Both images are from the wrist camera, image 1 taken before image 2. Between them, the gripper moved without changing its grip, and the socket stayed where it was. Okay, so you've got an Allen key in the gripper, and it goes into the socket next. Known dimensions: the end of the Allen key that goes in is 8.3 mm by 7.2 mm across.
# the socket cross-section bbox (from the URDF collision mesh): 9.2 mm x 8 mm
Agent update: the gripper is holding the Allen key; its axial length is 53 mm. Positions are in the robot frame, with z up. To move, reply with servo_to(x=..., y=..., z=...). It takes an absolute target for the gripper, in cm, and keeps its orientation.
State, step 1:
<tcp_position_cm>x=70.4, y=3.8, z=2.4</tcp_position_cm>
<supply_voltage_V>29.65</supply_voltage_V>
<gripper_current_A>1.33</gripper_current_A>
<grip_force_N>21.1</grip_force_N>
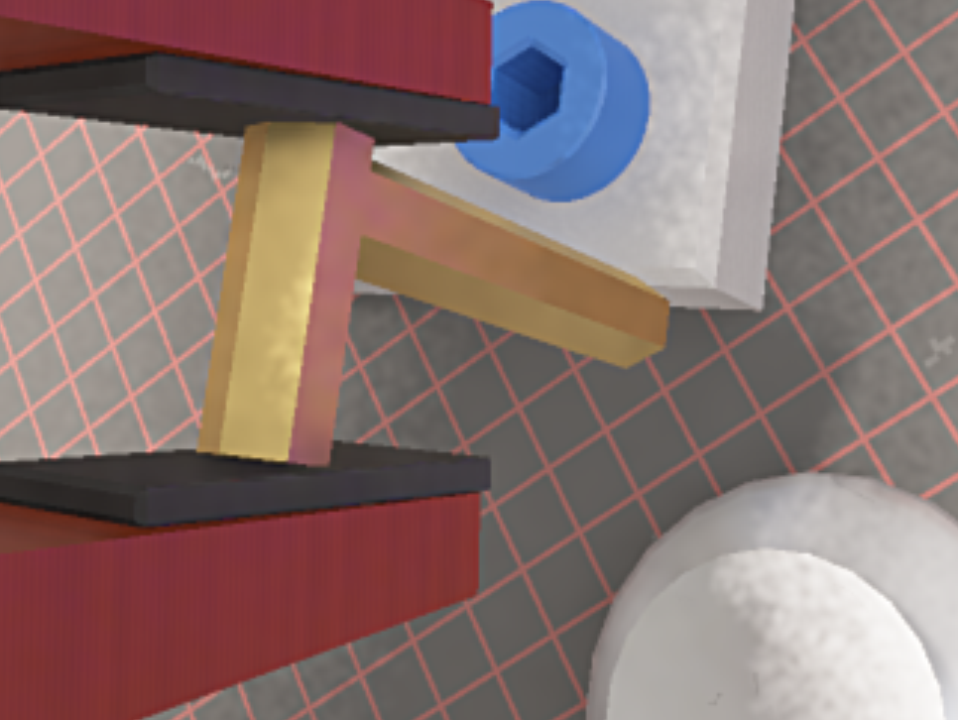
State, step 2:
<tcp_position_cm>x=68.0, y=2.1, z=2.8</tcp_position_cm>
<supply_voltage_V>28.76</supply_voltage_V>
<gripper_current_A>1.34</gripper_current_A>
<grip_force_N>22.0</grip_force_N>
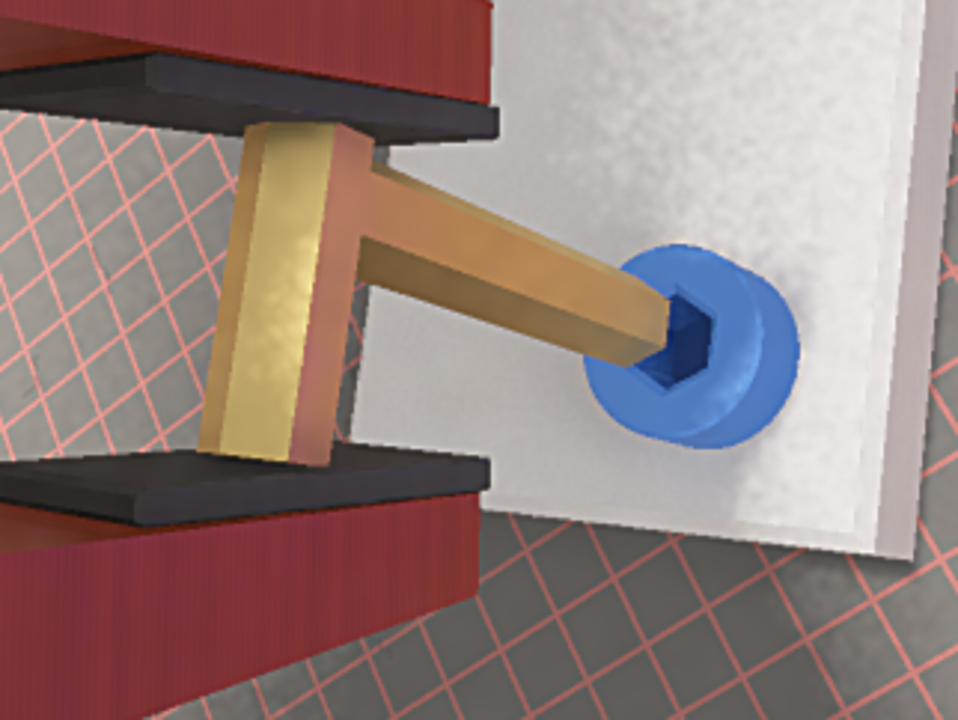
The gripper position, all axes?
x=68.0, y=2.1, z=2.8

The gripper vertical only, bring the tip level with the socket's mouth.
servo_to(x=68.0, y=2.1, z=2.0)

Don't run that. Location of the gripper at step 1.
x=70.4, y=3.8, z=2.4

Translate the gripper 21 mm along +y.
servo_to(x=68.0, y=4.2, z=2.8)

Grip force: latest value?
22.0 N
